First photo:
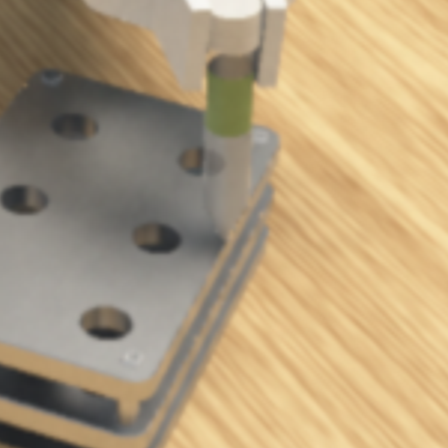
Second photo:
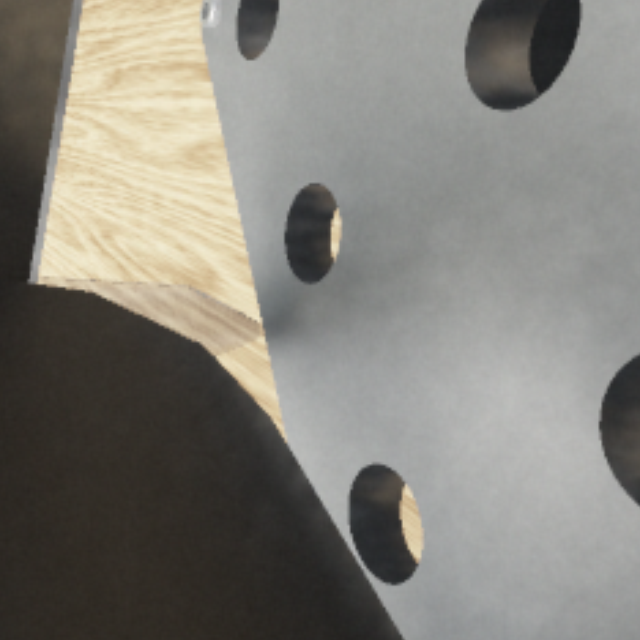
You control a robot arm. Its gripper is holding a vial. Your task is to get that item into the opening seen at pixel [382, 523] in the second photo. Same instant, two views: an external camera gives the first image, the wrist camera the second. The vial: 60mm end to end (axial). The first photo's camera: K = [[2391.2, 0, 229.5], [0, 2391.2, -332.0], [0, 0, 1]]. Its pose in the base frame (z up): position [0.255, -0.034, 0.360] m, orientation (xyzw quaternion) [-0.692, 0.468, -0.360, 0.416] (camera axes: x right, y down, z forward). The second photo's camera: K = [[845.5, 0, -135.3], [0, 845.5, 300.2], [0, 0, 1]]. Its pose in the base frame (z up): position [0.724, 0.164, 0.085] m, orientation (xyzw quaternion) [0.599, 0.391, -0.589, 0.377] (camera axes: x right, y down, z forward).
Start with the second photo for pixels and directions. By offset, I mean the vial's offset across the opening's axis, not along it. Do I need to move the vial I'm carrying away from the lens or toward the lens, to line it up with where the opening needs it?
I need to move it toward the lens.
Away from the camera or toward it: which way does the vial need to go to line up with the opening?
toward
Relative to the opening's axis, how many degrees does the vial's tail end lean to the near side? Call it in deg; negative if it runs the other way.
4.2
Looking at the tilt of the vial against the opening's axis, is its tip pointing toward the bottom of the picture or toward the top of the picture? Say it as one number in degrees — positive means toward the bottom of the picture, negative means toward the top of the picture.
2.1
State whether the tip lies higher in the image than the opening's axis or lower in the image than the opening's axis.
higher
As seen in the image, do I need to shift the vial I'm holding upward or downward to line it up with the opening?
downward
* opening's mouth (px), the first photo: [201, 162]
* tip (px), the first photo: [225, 236]
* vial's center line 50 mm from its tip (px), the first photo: [231, 43]
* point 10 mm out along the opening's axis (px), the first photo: [206, 126]
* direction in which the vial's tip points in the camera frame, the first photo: [-0.03, 0.92, 0.39]
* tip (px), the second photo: [255, 330]
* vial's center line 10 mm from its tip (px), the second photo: [178, 326]
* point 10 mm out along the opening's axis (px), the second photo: [280, 522]
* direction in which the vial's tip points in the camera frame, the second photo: [0.99, 0.06, 0.09]
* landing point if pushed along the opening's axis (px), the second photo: [264, 330]
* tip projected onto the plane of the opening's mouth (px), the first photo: [224, 240]
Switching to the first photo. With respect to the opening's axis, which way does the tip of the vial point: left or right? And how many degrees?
right, 4.7 degrees
